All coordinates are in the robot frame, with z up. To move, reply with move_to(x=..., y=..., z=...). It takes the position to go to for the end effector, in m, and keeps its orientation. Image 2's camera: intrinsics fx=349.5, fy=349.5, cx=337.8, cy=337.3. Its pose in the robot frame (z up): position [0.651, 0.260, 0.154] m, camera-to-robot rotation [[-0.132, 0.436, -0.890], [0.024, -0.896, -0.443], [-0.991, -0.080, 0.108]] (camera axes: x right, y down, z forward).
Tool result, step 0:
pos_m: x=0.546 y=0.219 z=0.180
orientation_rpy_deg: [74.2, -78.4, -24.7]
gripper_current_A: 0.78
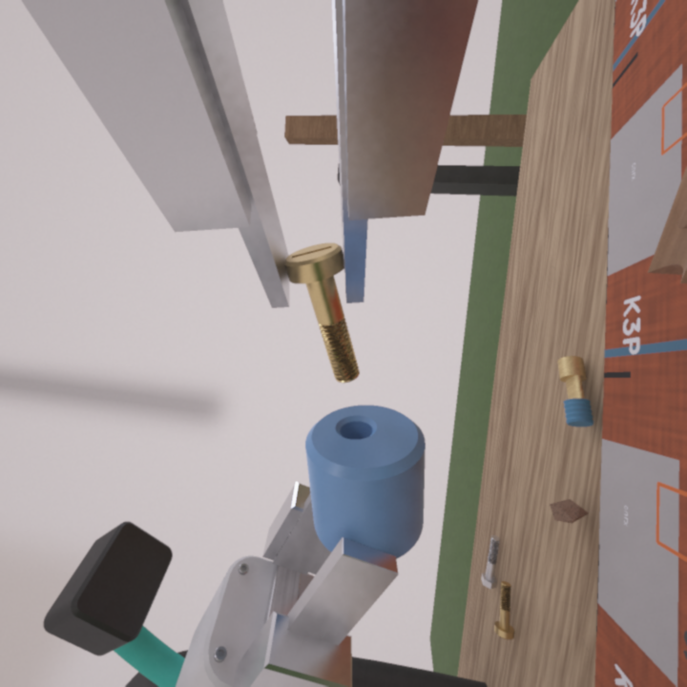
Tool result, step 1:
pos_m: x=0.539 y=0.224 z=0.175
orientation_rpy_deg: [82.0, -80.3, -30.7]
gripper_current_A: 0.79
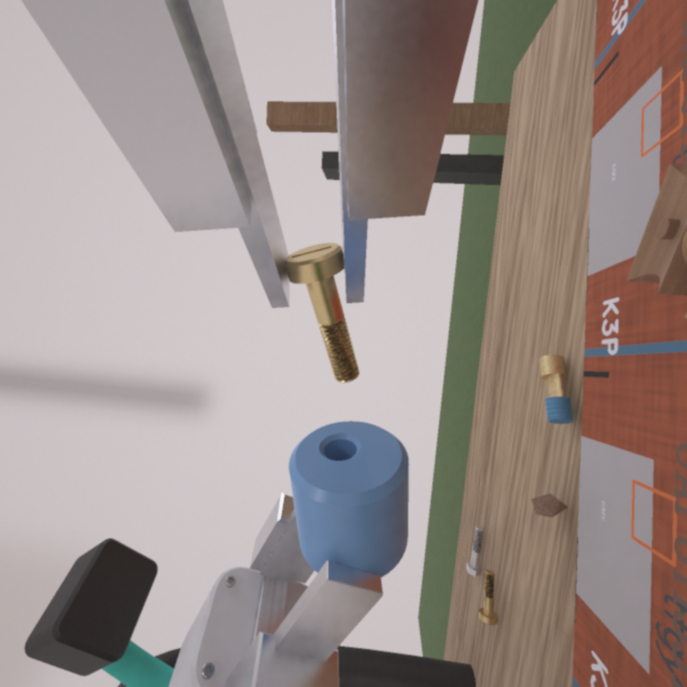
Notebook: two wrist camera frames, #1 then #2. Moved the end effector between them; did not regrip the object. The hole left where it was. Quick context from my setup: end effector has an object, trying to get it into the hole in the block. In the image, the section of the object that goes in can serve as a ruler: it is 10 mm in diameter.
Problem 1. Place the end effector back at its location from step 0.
move_to(x=0.546, y=0.219, z=0.180)
